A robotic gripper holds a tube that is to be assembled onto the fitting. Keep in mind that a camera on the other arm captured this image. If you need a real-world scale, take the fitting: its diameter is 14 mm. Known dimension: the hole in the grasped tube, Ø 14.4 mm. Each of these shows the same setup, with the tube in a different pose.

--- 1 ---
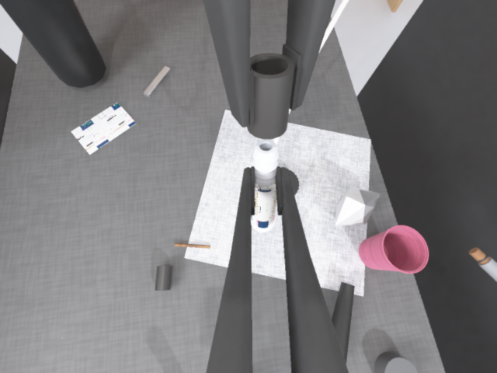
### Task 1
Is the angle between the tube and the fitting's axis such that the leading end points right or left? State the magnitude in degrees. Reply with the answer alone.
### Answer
0°
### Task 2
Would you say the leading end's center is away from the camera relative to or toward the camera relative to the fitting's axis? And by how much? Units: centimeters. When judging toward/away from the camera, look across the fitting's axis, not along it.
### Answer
0.00 cm
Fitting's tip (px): (266, 146)
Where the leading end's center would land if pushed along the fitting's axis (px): (266, 146)

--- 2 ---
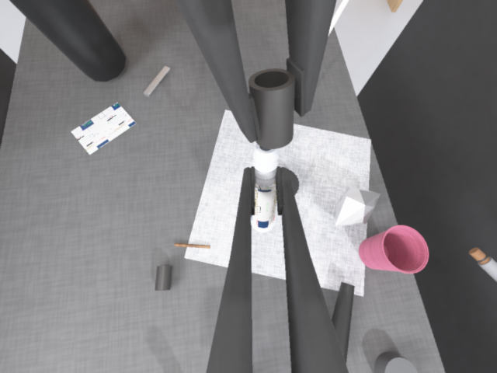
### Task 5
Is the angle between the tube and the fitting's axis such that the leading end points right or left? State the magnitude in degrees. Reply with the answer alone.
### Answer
Right, 5°
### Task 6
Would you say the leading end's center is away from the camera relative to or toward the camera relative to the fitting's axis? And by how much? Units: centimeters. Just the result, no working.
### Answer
Away, 0.05 cm
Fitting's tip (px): (266, 146)
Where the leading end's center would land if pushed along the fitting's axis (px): (273, 145)

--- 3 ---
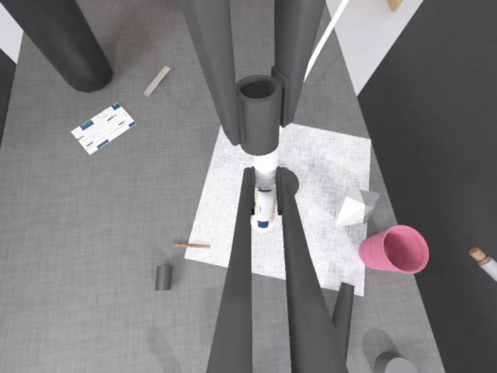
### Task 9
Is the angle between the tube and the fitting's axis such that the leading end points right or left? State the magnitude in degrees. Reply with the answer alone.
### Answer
Right, 2°
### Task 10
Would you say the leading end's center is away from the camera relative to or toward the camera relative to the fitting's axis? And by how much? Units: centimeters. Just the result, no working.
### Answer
Toward, 0.36 cm
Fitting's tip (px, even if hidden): (266, 146)
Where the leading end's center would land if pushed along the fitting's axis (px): (259, 151)

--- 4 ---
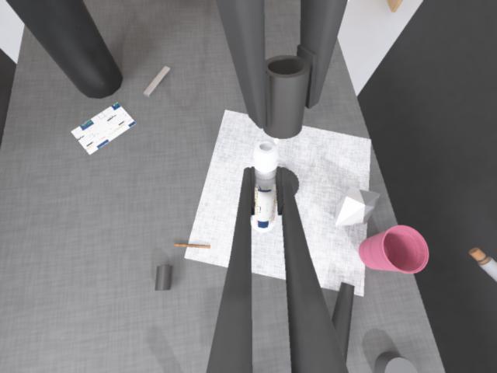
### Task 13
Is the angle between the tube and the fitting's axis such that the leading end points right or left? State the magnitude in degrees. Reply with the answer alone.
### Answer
Right, 2°
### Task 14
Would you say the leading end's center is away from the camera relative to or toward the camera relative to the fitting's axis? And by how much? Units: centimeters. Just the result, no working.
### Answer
Away, 0.26 cm
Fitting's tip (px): (266, 146)
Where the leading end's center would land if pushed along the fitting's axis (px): (280, 143)

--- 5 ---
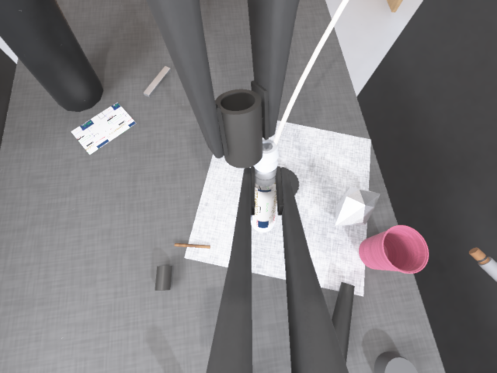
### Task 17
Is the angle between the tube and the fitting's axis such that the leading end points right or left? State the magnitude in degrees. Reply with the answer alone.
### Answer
Right, 2°
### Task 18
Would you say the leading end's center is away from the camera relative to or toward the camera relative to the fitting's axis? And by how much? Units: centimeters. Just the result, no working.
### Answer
Toward, 0.75 cm
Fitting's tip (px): (266, 146)
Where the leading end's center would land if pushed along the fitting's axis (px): (243, 156)

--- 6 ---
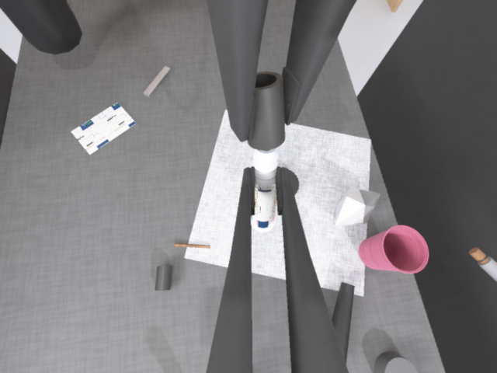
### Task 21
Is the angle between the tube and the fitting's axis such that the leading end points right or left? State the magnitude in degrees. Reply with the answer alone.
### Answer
Right, 7°
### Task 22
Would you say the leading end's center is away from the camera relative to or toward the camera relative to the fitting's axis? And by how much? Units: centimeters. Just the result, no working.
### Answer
0.00 cm
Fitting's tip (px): (266, 146)
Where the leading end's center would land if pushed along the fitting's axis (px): (265, 146)

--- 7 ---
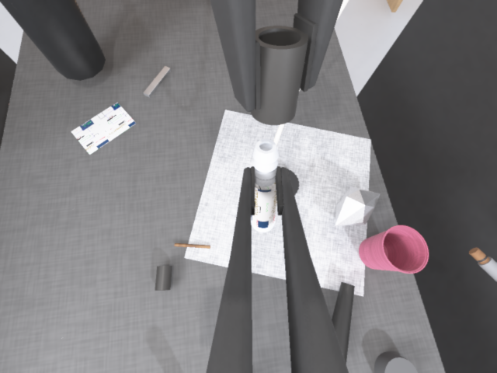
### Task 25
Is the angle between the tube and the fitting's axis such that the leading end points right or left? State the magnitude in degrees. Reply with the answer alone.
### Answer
Left, 1°
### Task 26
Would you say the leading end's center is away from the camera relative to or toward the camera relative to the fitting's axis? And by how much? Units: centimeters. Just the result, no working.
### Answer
Toward, 0.46 cm
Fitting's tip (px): (266, 146)
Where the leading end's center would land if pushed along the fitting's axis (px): (270, 152)
